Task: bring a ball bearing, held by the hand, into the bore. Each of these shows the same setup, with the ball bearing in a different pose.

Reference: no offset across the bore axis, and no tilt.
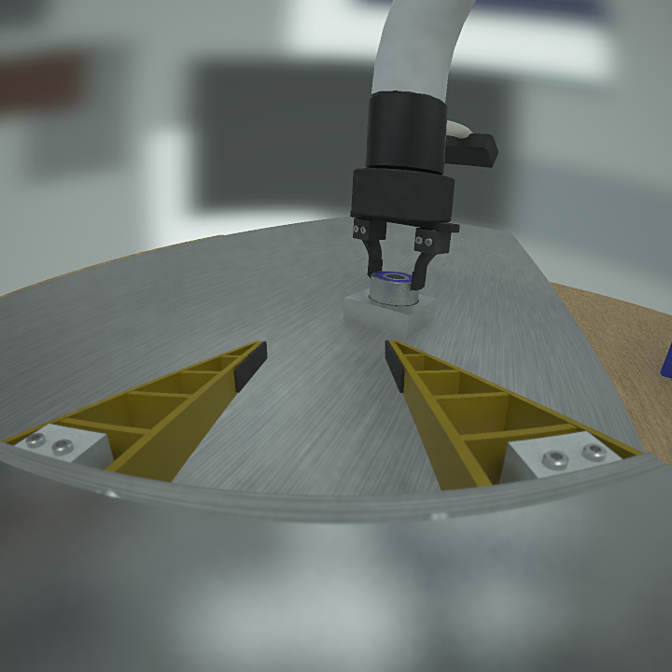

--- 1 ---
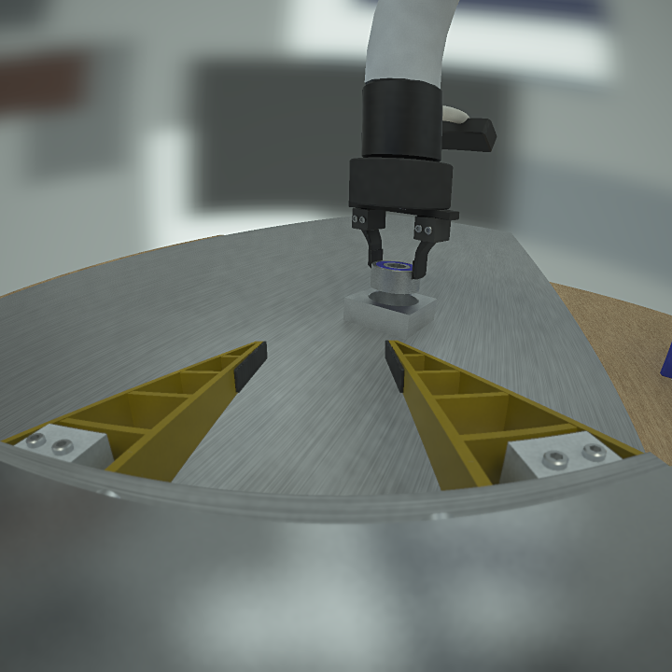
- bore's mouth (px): (393, 297)
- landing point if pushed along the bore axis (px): (393, 297)

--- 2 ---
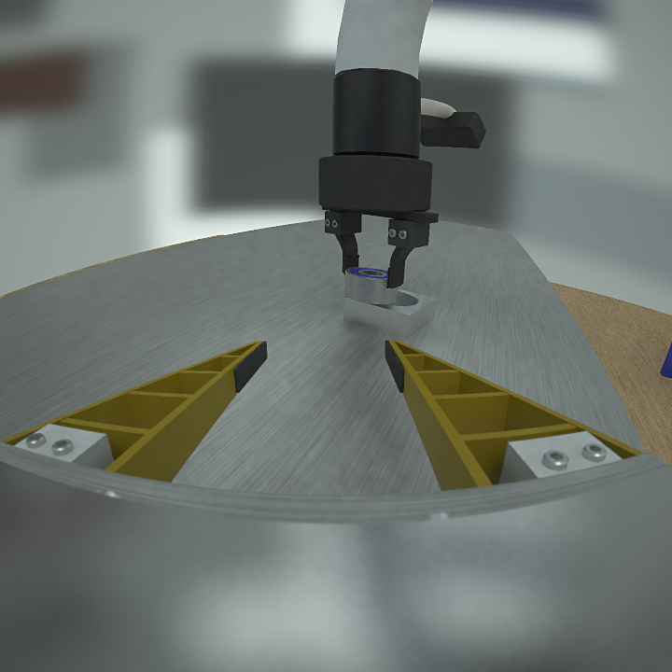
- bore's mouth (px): (393, 297)
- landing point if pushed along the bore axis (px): (369, 304)

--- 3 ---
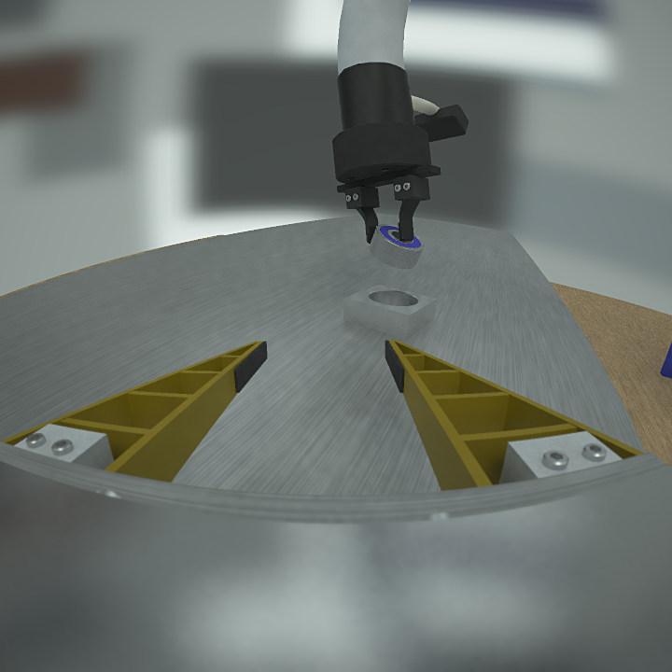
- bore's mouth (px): (393, 297)
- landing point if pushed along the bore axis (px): (388, 296)

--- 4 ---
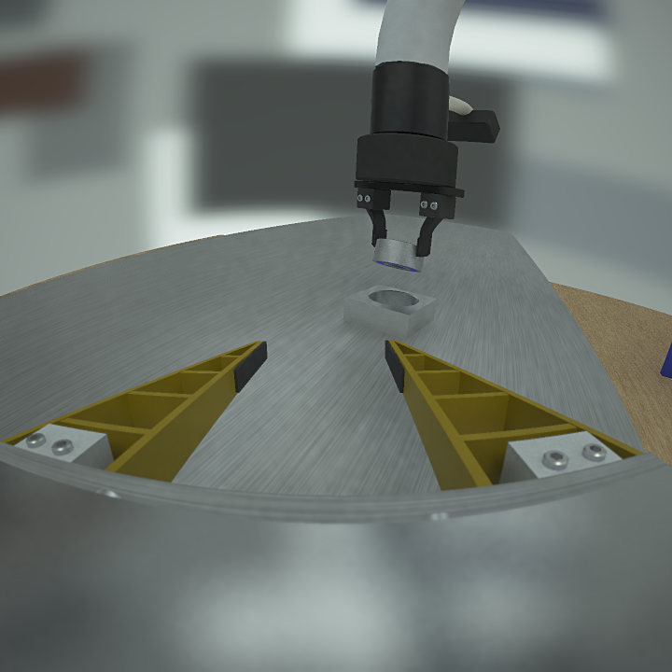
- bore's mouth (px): (393, 297)
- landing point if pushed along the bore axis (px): (393, 297)
